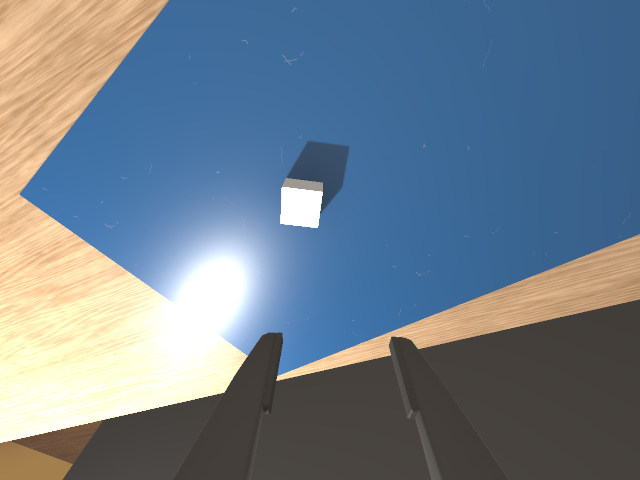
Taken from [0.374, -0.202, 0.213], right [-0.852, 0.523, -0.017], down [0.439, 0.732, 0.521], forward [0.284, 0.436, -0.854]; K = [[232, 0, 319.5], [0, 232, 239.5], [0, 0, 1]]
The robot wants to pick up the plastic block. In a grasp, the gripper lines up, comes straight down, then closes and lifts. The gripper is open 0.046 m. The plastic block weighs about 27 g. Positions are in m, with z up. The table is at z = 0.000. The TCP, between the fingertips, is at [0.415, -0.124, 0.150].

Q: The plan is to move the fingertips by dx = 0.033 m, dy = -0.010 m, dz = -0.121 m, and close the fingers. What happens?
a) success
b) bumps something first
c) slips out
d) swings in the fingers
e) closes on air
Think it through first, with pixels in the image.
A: Open fingertips: [267, 224] and [318, 226]
Their height above the table: 0.029 m
Way in: clear.
Between the pads: nothing. They close 0.003 m short of it.
Answer: e

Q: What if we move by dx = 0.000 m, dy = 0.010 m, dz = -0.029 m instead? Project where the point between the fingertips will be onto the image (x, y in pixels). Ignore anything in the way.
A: [343, 302]

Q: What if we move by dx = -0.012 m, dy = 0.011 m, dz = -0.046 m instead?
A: [360, 275]
